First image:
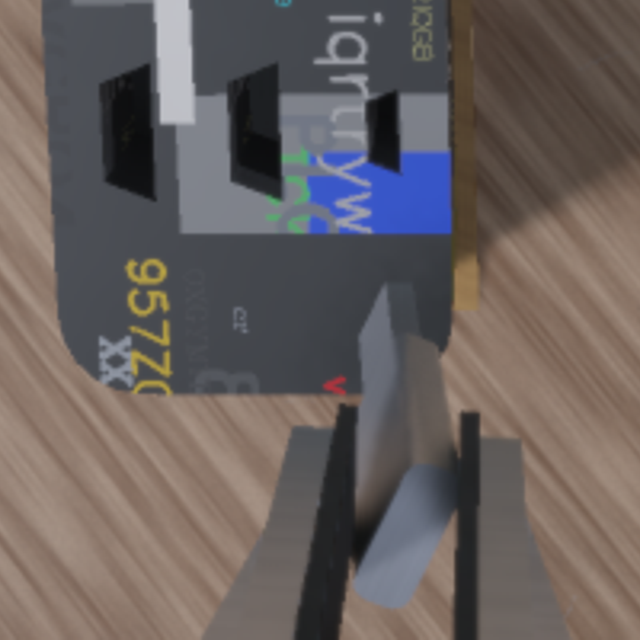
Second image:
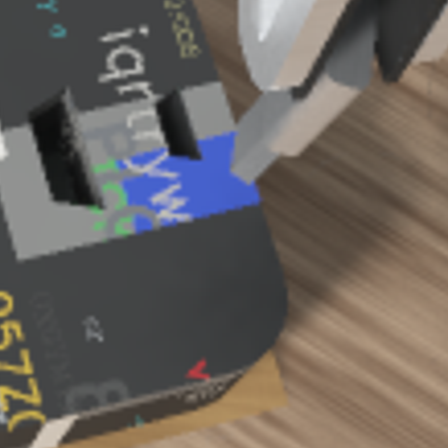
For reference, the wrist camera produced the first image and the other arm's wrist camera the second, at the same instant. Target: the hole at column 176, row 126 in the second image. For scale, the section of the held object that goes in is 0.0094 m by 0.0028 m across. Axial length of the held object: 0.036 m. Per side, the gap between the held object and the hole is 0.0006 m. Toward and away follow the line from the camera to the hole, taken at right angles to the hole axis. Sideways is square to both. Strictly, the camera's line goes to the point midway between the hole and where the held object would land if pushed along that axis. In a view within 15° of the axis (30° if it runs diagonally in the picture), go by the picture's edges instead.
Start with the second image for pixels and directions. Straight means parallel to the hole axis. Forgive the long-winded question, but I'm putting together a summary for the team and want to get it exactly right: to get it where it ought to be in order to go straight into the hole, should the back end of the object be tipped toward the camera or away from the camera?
Toward

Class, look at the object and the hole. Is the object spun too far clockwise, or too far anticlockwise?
clockwise

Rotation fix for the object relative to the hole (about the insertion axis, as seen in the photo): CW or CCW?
CCW

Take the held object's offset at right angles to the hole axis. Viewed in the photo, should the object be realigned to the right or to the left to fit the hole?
Left

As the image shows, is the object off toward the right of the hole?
Yes

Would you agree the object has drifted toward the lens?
Yes

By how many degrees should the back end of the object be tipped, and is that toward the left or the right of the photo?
5°, toward the left.
